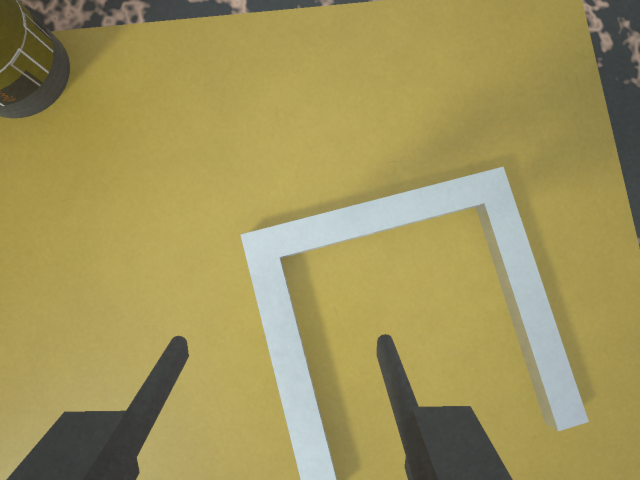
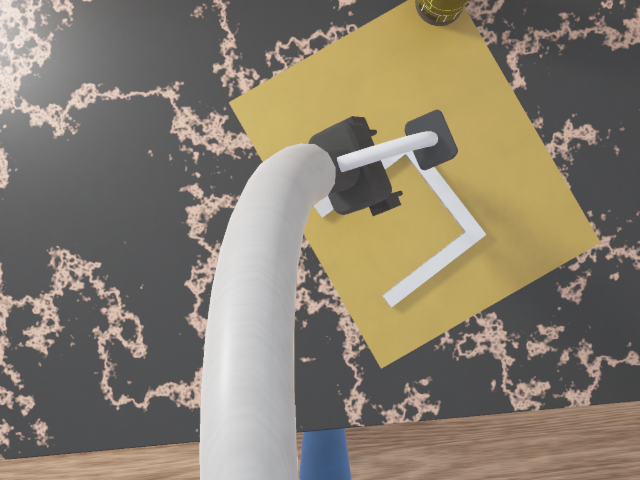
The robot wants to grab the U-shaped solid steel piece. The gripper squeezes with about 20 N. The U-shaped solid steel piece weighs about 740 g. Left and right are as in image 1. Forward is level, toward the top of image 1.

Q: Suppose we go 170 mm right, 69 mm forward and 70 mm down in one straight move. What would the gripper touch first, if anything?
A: The U-shaped solid steel piece
